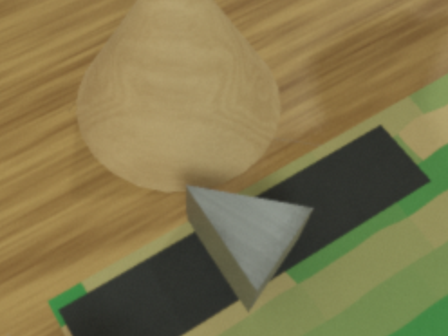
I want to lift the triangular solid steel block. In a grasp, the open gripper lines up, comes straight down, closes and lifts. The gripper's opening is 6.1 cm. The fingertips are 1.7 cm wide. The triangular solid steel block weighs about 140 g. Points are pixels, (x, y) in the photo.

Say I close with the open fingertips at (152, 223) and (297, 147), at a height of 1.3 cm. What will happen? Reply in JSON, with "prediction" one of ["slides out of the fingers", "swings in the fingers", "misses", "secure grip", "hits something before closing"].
{"prediction": "secure grip"}
